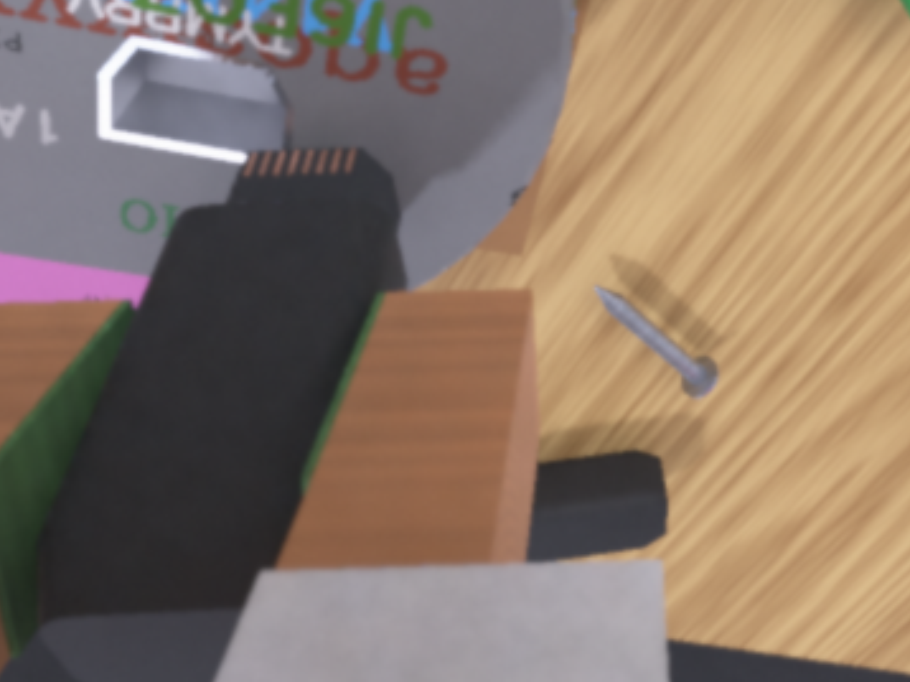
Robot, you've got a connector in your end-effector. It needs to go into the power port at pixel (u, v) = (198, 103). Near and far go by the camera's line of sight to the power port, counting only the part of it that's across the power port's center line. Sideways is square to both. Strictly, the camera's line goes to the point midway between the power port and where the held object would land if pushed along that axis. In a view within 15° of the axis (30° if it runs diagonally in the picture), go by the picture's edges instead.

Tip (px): [315, 183]
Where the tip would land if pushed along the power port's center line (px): [317, 178]
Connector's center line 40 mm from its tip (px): [210, 538]

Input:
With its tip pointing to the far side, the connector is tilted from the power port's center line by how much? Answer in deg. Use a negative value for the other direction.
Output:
-4.9

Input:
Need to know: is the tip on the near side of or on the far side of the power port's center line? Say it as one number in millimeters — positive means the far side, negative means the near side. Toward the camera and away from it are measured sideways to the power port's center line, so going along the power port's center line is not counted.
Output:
3.7

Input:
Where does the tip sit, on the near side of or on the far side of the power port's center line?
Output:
Far side

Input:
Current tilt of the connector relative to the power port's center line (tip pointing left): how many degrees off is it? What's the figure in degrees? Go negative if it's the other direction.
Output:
4.1

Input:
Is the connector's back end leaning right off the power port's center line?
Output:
Yes
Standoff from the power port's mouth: 0.9 mm

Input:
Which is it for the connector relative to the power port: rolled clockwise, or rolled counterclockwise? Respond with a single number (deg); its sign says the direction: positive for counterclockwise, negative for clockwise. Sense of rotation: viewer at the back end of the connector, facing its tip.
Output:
15.1
